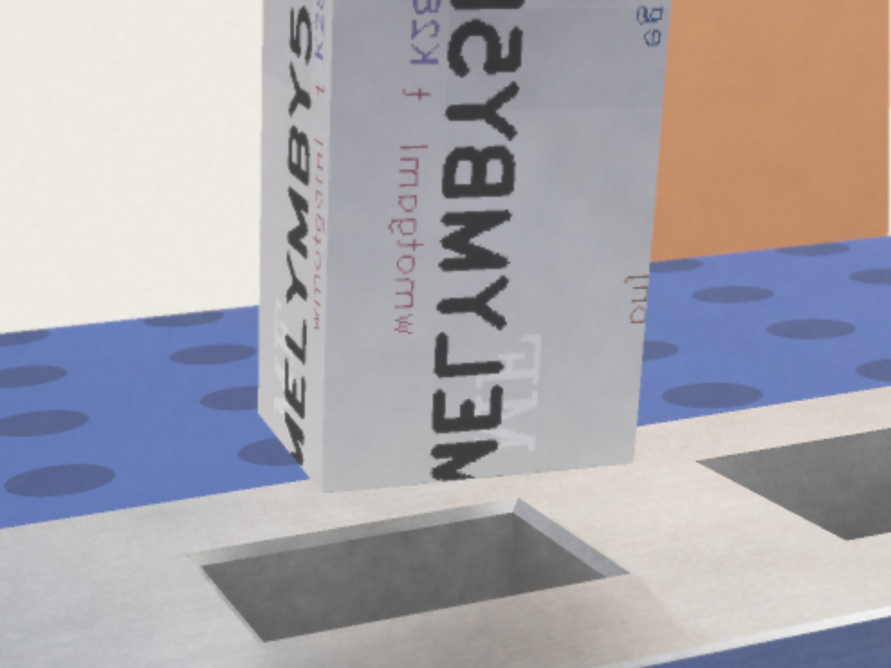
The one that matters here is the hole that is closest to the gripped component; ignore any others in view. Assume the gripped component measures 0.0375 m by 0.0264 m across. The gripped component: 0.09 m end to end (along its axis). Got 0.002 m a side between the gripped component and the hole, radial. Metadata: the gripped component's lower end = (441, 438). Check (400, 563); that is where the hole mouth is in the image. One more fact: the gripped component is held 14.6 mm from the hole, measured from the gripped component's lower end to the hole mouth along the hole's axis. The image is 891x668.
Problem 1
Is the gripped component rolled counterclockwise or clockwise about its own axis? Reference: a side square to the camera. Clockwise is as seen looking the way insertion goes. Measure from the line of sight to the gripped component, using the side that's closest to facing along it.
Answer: Counterclockwise

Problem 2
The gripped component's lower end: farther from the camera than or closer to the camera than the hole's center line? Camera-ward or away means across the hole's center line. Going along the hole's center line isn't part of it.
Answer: Farther

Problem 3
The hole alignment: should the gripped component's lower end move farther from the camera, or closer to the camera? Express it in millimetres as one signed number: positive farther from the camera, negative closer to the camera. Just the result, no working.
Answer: -1.8

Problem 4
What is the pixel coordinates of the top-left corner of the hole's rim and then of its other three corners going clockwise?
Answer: (199, 555), (512, 501), (614, 571), (268, 636)

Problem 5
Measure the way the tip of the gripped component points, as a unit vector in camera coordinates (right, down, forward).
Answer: [-0.05, 0.94, 0.34]

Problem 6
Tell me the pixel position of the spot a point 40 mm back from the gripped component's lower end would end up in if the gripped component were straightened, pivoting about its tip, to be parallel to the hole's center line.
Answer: (422, 96)

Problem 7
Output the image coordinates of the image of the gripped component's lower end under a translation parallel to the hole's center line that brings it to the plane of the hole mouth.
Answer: (448, 555)
